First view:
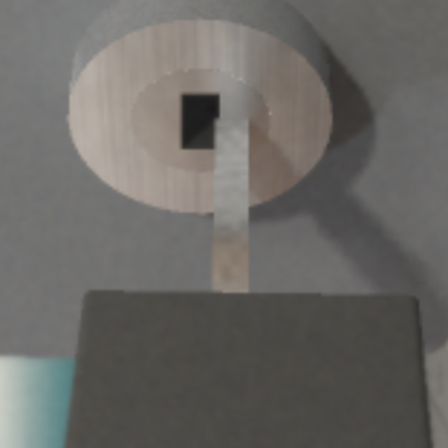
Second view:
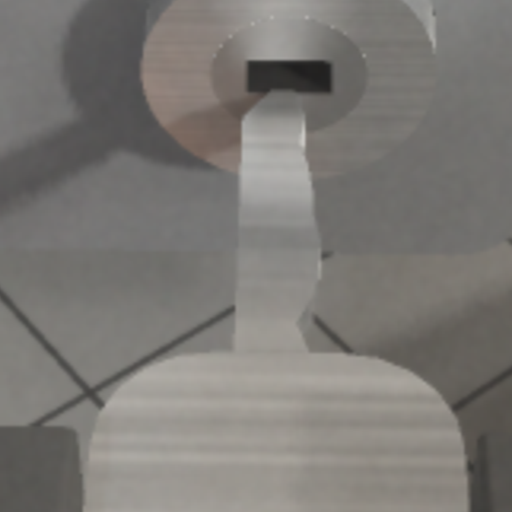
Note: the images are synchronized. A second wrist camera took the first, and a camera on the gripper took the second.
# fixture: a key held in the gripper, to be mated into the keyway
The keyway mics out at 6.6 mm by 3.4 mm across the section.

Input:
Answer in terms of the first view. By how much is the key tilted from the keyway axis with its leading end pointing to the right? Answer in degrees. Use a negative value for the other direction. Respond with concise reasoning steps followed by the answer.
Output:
Leading end at [231, 126]
10 mm back along its center line: [231, 209]
If it were straight, that would be at [231, 209]
The difference has a component of 0.0 px to the left
At about 12.24 px/mm, that's 0.0 / 12.24 = 0.0 mm
Its back end leans asin(0.0 / 10) = 0° that way
So: 0
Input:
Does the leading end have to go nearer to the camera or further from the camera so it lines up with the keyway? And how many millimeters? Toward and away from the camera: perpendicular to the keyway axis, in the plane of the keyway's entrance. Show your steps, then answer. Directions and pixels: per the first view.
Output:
The first view: leading end at [231, 126], keyway at [200, 121]
The second view: leading end at [282, 104], keyway at [289, 76]
Let g be the gap along the axis, d the offset away from the first view's camera, and s the offset to the right in the first view
s ≈ 2.7 mm
In the first view it looks 0.4 mm out along the axis: 0.67 g + 0.74 d - 0.01 s = 0.4
In the second view it looks -0.5 mm across the axis (right is positive): -1.0 d - 0.02 s = -0.5
Solving: g = 0.1 mm, d = 0.4 mm
So: 0.4 mm nearer
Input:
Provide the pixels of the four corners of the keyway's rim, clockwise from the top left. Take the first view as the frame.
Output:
[179, 92], [220, 92], [220, 149], [181, 149]
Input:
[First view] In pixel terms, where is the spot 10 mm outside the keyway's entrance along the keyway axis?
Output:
[198, 203]
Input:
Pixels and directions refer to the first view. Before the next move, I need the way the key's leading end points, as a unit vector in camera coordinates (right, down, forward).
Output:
[-0.01, -0.68, 0.73]
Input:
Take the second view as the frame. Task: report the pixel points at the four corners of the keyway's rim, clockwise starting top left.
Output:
[245, 59], [333, 60], [331, 93], [245, 92]
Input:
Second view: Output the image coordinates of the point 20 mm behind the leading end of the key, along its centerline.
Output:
[279, 298]
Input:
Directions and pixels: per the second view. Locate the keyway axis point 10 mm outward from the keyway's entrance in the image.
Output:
[288, 168]
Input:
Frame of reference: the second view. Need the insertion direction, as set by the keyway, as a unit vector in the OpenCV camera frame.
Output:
[0.01, -0.69, 0.72]
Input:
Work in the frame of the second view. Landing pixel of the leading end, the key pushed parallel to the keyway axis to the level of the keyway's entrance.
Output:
[282, 102]
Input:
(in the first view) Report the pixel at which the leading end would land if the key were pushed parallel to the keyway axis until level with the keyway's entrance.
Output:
[231, 125]
